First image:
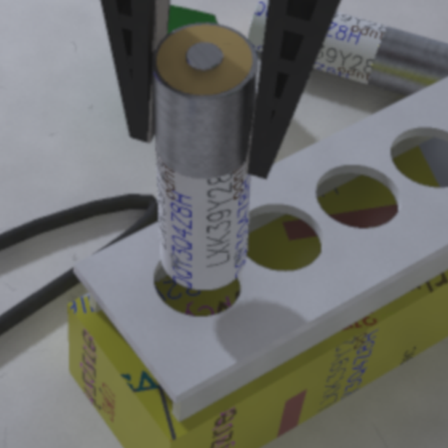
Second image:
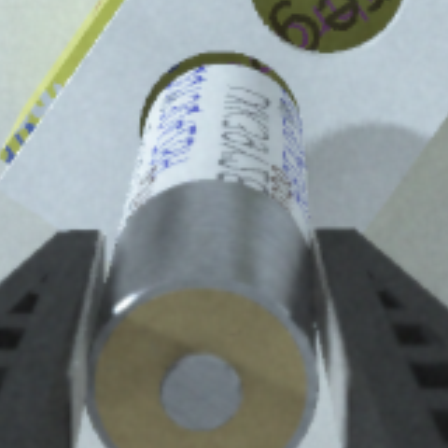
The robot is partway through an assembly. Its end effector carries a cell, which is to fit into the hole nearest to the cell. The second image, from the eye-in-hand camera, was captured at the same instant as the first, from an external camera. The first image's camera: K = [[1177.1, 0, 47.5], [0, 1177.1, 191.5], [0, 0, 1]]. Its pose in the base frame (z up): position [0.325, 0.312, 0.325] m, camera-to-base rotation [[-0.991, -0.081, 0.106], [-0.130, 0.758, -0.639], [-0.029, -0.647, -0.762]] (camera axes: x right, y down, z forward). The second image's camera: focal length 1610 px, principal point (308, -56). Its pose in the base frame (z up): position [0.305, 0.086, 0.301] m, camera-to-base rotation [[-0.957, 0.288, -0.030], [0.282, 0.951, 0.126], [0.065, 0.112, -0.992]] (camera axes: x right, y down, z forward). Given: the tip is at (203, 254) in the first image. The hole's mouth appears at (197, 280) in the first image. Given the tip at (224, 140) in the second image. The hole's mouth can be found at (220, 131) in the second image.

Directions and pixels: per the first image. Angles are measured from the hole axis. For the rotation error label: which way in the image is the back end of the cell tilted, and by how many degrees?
Left, 4°

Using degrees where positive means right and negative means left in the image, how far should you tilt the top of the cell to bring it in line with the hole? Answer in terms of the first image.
4°
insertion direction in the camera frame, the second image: [-0.06, -0.11, 0.99]

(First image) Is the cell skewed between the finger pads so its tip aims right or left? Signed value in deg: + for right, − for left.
+2
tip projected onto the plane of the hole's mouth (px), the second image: (223, 123)
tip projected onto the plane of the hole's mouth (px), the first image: (200, 277)
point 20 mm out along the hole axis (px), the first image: (203, 230)
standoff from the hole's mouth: 10 mm

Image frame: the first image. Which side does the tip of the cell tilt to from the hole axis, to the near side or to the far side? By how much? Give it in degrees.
4° to the far side
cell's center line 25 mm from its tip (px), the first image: (203, 194)
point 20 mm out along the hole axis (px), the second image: (222, 167)

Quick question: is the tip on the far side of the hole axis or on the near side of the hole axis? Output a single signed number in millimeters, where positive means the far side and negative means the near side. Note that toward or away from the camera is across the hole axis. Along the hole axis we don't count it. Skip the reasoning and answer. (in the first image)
+1

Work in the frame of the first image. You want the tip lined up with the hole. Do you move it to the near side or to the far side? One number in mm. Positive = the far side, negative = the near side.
-1
